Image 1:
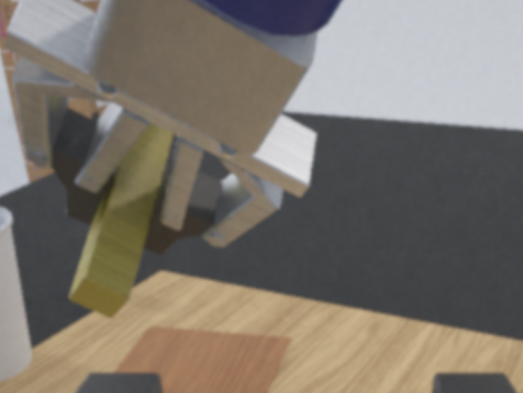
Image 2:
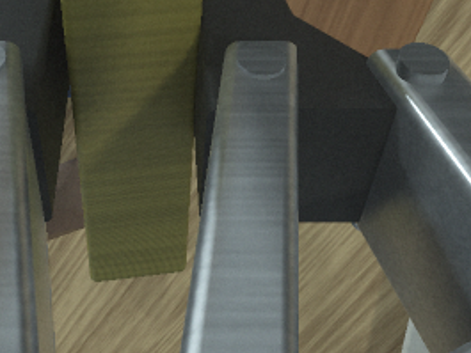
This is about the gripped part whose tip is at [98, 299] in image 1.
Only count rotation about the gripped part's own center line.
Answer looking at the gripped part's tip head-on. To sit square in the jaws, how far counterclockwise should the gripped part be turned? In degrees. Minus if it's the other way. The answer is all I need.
8
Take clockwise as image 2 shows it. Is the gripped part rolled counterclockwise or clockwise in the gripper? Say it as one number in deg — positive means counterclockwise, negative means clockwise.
8
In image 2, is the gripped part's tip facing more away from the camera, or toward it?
Away
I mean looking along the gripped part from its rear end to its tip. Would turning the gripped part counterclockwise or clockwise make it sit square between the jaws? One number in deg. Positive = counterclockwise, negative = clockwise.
-8
